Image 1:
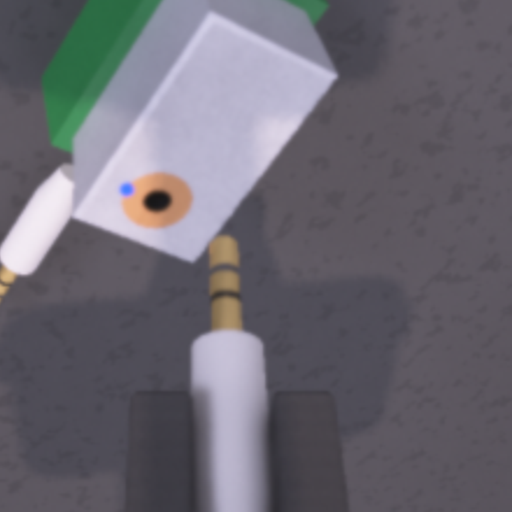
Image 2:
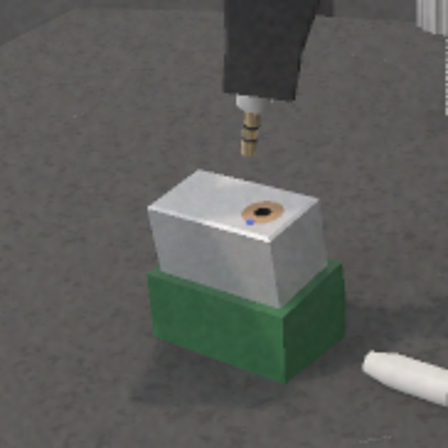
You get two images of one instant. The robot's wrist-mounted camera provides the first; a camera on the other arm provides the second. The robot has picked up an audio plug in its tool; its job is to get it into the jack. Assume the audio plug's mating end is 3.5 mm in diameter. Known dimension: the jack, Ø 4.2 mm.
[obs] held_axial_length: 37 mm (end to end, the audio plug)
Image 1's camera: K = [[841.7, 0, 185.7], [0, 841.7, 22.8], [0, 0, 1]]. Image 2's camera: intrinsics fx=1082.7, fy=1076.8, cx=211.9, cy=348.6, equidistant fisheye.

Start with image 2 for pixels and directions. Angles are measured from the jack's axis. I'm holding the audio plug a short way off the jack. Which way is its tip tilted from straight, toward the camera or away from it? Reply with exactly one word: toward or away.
away

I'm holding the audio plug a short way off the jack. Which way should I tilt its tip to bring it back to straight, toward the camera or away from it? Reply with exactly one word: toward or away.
toward

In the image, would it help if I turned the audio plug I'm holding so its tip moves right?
Yes

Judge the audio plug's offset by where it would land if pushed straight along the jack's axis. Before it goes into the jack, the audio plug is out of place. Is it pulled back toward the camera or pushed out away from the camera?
Pushed out

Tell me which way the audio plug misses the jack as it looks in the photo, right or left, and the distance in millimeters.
Left, 1 millimeter

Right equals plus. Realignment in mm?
1 mm

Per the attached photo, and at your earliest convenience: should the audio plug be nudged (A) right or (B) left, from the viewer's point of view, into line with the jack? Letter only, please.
A
